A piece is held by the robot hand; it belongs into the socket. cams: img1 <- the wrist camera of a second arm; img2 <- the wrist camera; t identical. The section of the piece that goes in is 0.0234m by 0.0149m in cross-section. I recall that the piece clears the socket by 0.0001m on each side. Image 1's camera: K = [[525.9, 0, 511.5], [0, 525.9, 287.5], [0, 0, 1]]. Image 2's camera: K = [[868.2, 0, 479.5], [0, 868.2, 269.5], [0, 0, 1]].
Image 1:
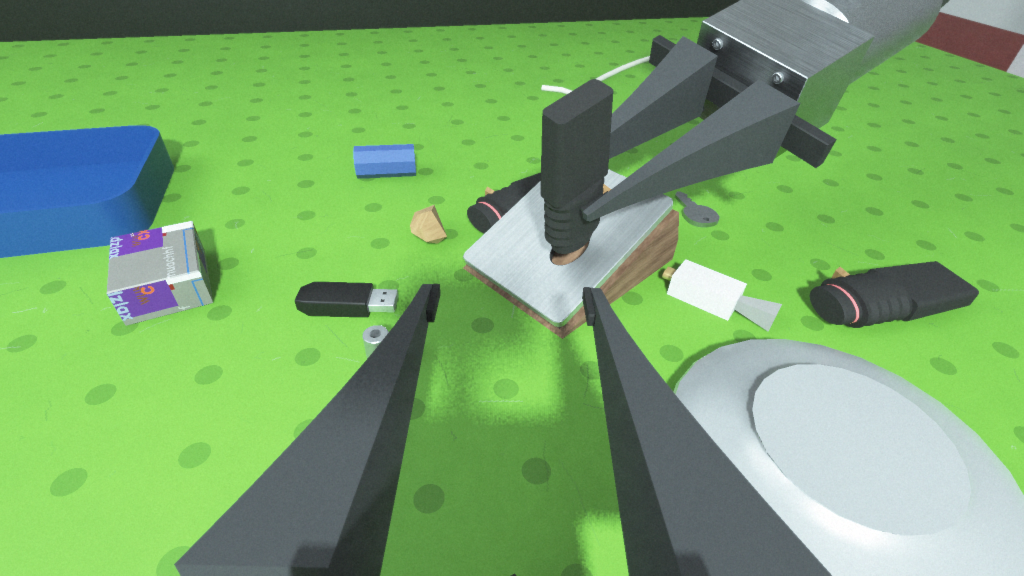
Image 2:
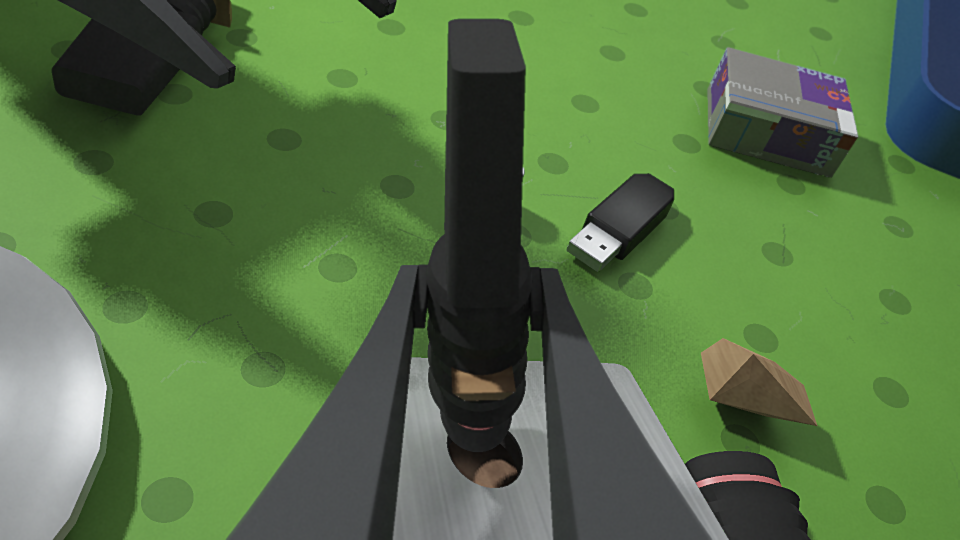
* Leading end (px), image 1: (571, 238)
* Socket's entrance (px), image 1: (569, 247)
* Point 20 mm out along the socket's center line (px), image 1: (563, 220)
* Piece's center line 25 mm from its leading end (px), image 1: (573, 202)
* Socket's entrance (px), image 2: (484, 449)
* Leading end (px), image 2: (475, 414)
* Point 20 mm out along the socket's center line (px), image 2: (498, 370)
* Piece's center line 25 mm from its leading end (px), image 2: (478, 315)
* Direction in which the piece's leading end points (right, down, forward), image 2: [-0.02, 0.85, 0.53]
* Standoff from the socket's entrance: 9.1 mm
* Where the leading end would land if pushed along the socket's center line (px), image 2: (470, 449)
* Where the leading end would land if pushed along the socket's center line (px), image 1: (574, 250)
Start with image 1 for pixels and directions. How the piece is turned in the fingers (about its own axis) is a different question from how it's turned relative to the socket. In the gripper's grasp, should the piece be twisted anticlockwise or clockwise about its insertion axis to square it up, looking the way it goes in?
Clockwise
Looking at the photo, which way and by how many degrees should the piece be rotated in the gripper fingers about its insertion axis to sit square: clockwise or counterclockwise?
clockwise, 4.0°
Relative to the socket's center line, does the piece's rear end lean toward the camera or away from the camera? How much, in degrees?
2.4° toward
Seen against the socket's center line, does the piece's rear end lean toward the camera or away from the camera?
Toward
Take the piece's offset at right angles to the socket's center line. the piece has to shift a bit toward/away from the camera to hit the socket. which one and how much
away, 2.5 mm
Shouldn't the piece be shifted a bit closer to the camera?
No
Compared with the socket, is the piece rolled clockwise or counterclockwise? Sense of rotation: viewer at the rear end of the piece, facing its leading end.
Clockwise
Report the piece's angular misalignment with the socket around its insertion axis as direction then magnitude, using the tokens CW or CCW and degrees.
CW 5.9
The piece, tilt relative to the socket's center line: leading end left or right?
Left
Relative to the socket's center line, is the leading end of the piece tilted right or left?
Left
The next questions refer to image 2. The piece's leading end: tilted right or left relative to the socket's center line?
Right
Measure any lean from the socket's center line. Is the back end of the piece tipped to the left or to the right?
left
